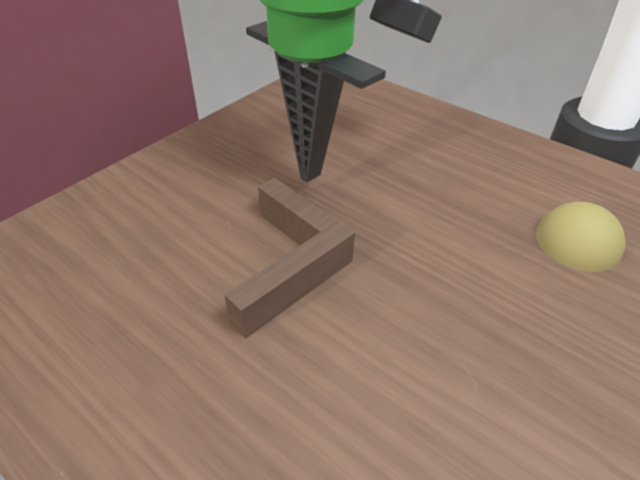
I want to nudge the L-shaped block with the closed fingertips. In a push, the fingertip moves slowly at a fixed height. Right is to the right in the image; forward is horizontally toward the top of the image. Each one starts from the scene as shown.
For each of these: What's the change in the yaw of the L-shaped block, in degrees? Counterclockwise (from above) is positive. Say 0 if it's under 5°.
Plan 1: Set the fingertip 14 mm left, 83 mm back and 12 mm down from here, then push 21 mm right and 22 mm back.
0
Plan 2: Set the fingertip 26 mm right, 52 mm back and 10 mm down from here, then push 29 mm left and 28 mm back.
0
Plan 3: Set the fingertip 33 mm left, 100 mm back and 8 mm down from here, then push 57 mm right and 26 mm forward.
0
